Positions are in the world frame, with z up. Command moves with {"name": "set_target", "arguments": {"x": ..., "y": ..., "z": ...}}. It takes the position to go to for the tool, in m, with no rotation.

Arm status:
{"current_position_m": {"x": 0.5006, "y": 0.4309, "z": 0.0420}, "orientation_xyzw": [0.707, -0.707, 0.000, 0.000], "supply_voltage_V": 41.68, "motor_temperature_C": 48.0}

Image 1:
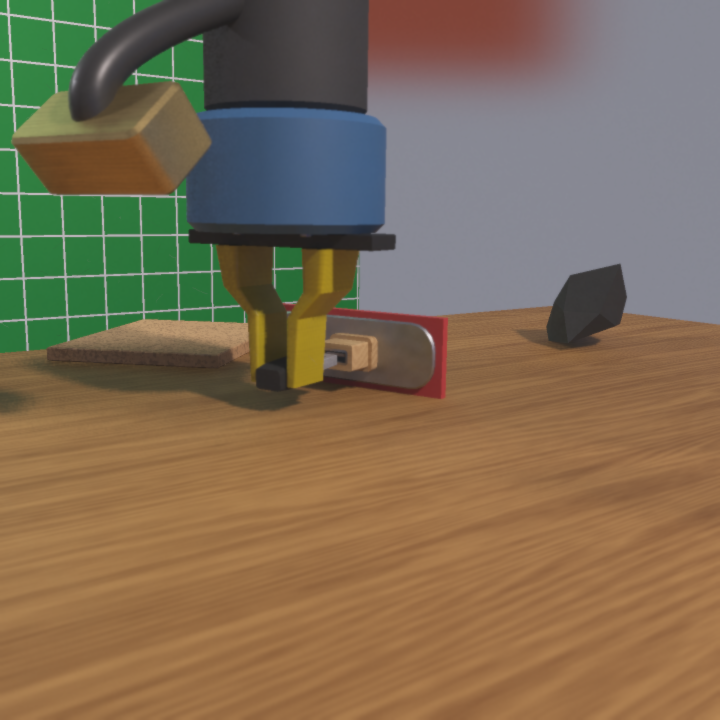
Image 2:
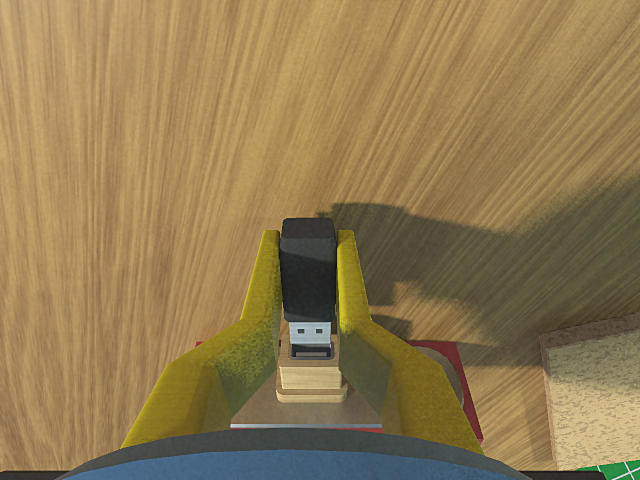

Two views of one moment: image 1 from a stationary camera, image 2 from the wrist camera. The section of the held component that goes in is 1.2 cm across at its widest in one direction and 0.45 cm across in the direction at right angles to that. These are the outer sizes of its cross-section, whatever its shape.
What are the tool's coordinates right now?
{"x": 0.5006, "y": 0.4309, "z": 0.0420}
